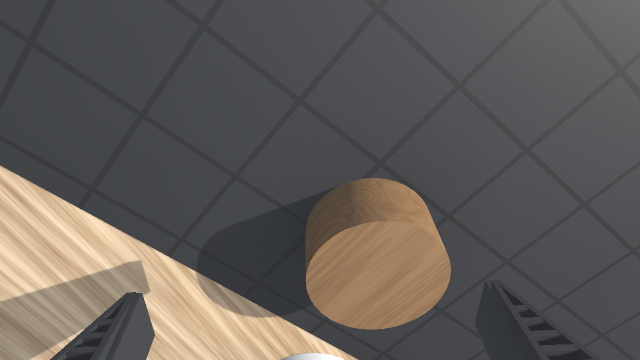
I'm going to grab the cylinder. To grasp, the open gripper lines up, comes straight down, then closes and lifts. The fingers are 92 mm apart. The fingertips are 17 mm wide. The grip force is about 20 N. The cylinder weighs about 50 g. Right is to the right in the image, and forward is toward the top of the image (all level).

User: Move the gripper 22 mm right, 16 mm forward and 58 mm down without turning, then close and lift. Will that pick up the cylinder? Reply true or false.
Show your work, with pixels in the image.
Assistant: Open fingertips: (246, 162) and (490, 155)
Their height above the table: 17 mm
Way in: clear.
Between the pads: nothing. They close 10 mm to the side of it.
Answer: false

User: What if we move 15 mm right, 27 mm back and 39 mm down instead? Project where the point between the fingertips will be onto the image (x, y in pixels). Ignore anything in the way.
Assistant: (351, 279)

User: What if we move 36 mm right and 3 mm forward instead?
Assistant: (445, 298)

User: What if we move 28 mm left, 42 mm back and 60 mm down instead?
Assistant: (249, 273)

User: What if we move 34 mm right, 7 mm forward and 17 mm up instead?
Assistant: (460, 340)

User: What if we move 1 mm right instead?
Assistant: (318, 308)

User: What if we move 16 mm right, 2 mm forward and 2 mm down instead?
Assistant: (372, 294)
